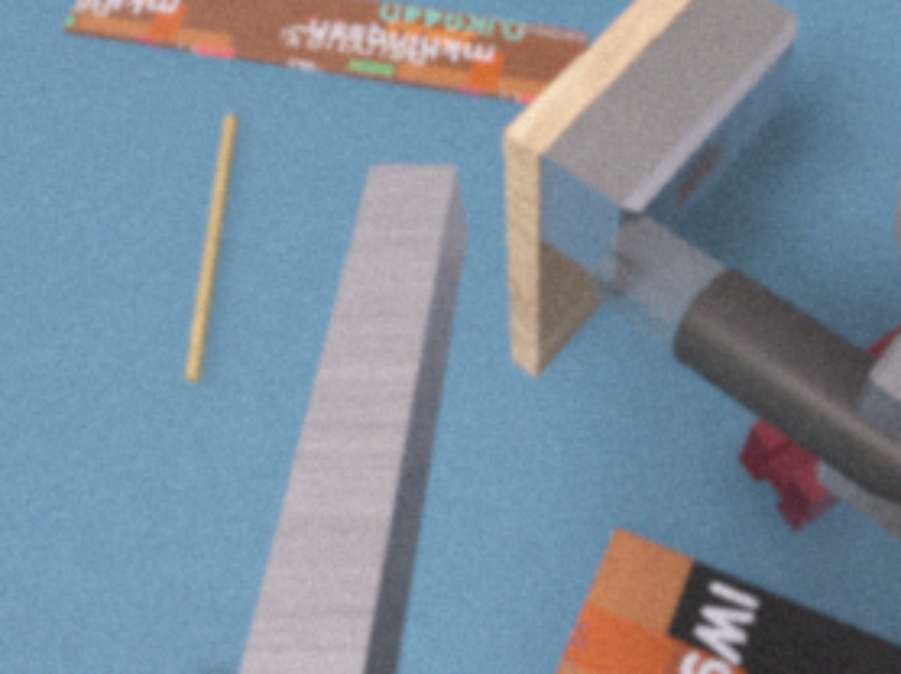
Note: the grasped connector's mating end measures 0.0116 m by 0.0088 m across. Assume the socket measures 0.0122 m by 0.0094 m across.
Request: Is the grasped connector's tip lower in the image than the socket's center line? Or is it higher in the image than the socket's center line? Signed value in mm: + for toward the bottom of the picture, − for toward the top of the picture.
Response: 16.1
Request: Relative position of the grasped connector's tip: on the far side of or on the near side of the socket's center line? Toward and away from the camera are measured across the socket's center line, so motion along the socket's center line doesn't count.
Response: near side
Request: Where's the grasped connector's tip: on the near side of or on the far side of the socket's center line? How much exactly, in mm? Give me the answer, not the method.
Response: 21.3 mm to the near side
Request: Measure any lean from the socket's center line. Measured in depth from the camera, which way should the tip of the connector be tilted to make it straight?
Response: Toward the camera
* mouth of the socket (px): (698, 175)
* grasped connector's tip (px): (617, 254)
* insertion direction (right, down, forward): [-0.79, -0.53, 0.30]
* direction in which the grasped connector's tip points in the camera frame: [-0.76, -0.50, 0.42]
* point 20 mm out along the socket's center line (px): (808, 245)
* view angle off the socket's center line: 75.8 degrees
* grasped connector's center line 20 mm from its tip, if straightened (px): (737, 336)
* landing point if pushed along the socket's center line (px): (606, 247)
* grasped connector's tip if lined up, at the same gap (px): (708, 182)
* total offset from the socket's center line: 26.7 mm
